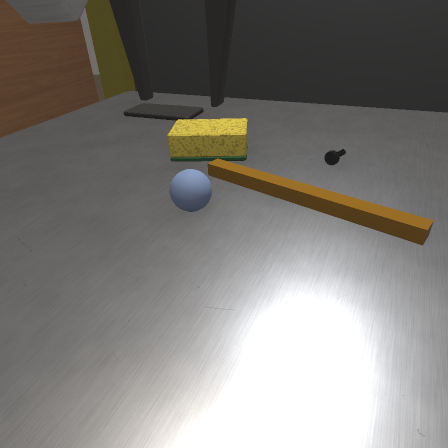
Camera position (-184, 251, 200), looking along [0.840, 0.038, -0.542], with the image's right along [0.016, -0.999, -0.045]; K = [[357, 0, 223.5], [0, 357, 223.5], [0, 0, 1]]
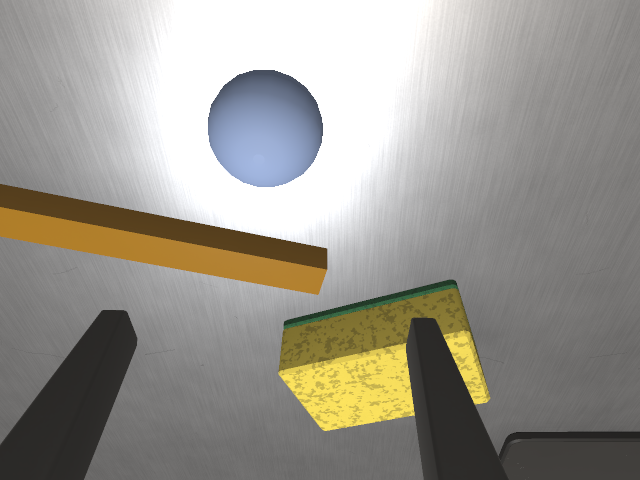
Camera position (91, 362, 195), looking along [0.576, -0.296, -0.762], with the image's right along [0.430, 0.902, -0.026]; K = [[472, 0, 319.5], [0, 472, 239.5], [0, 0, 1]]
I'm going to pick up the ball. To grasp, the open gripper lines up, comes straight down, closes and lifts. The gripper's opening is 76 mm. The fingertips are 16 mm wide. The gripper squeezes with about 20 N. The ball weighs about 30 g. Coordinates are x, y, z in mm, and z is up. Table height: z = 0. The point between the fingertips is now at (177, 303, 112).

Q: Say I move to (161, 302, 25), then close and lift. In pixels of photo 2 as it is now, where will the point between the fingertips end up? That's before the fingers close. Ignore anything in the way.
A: (271, 133)

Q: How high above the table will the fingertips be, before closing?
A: 25 mm

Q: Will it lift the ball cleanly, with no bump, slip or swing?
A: Yes.

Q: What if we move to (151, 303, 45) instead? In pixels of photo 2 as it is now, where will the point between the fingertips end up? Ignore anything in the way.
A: (254, 134)

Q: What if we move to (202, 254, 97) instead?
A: (190, 372)

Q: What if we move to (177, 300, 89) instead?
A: (268, 274)

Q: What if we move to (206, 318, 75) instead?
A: (357, 283)

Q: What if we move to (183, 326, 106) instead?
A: (354, 303)

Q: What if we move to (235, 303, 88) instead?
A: (350, 368)

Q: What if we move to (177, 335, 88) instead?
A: (374, 237)

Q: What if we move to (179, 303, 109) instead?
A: (275, 324)
